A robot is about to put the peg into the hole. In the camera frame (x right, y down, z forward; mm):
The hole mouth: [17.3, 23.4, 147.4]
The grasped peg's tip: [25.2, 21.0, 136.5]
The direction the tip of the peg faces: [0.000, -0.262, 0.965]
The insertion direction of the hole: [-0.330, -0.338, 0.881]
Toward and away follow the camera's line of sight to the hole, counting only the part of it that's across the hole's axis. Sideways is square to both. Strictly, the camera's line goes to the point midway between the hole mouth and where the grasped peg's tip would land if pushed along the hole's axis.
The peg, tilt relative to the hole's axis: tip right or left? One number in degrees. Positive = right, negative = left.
+11
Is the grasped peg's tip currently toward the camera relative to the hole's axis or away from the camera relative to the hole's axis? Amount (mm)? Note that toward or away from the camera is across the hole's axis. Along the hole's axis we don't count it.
2 mm toward
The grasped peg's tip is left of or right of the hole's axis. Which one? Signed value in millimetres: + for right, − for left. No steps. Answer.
+7
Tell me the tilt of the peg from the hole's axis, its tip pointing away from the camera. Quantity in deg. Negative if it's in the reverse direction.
+17
